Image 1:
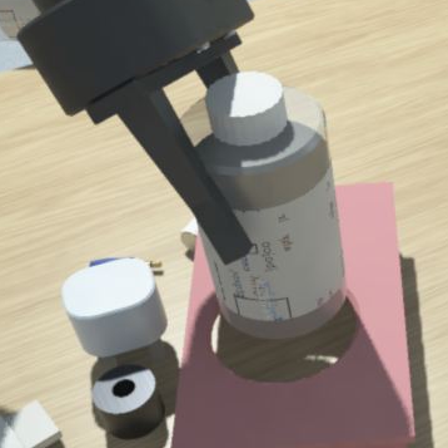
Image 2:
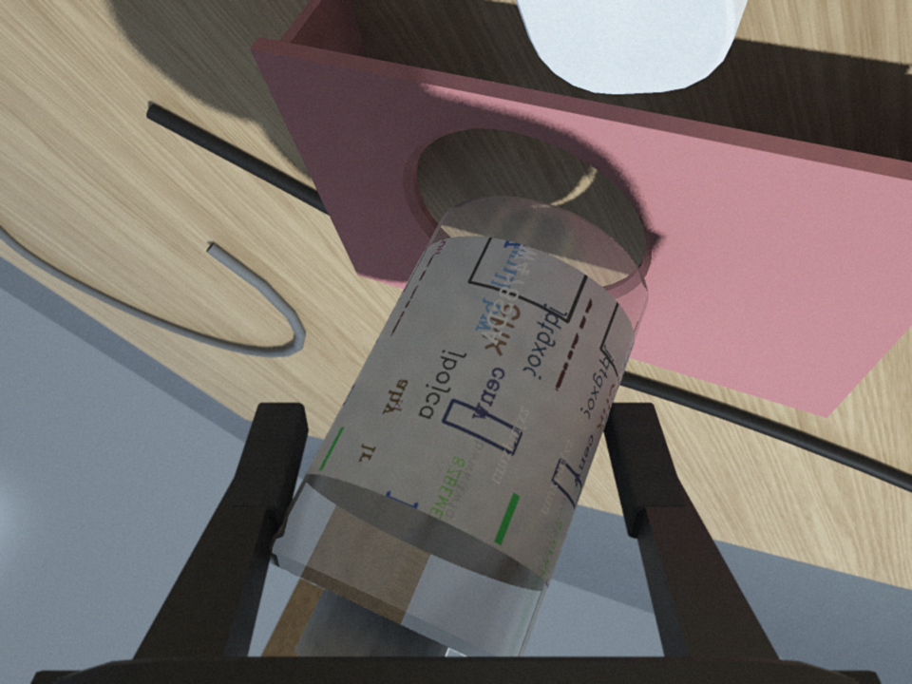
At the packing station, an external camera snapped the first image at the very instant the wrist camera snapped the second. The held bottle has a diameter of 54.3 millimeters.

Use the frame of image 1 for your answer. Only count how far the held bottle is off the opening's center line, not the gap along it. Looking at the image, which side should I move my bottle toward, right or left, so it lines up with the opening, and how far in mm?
Left, 3 mm

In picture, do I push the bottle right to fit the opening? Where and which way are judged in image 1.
No

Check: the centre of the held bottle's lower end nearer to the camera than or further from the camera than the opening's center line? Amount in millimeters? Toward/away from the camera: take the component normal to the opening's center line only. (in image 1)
8 mm further

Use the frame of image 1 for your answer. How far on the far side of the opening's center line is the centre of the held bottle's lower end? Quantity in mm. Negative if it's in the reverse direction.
8

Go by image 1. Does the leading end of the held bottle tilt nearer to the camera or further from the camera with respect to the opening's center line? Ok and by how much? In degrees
0 deg
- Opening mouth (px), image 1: (283, 322)
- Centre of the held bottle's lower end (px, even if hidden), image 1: (283, 294)
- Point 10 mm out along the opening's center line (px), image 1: (279, 306)
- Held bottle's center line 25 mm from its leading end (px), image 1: (275, 251)
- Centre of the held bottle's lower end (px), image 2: (540, 266)
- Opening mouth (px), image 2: (521, 228)
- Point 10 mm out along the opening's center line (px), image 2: (506, 259)
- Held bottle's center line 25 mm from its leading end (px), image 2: (503, 352)
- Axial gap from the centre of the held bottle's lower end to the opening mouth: 9 mm
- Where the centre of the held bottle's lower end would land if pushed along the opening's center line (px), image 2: (552, 239)
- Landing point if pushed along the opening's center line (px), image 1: (286, 308)
